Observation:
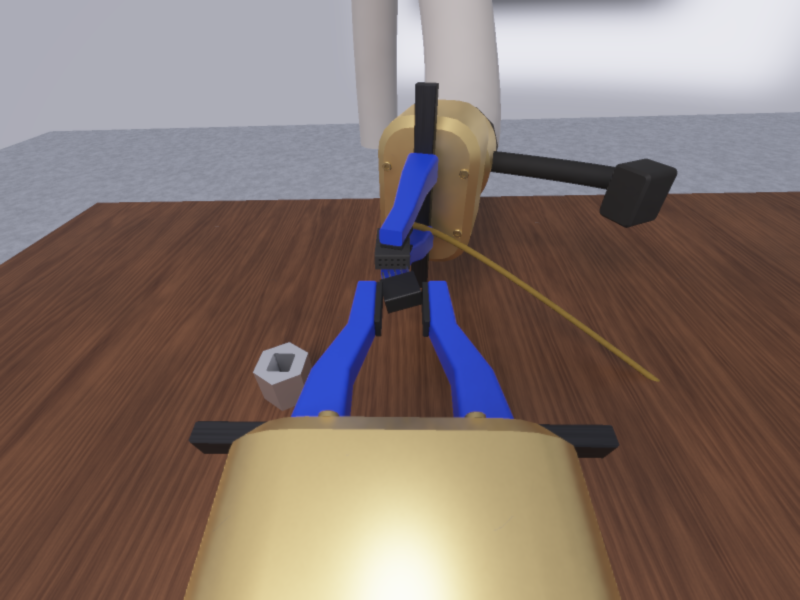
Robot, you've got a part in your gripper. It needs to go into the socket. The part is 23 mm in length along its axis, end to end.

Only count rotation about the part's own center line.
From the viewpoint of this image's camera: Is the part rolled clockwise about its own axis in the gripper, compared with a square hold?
No
